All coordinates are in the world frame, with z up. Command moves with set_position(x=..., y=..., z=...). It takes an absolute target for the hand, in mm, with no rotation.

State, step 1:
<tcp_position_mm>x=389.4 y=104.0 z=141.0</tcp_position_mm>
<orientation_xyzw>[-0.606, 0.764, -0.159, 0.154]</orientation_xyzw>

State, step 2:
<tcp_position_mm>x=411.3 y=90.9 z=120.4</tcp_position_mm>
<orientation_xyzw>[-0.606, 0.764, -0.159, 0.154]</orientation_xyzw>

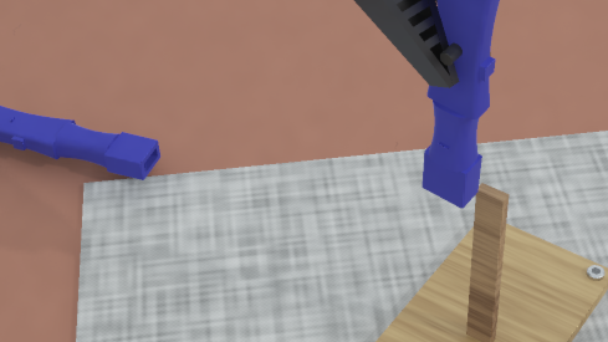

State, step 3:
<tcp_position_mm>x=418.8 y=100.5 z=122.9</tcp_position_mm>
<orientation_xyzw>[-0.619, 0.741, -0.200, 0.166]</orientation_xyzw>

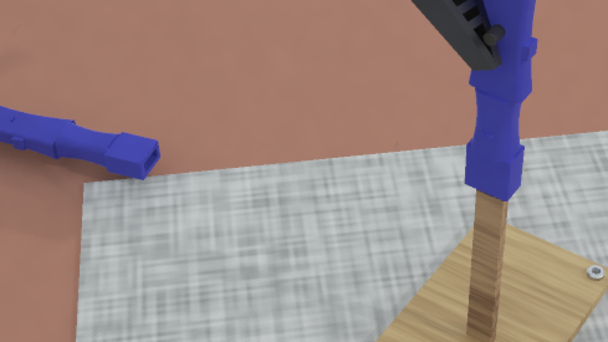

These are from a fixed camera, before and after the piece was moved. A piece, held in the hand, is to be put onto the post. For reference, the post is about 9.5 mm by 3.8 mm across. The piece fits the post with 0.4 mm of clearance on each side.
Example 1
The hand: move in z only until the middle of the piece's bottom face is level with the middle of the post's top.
set_position(x=418.8, y=100.5, z=119.8)
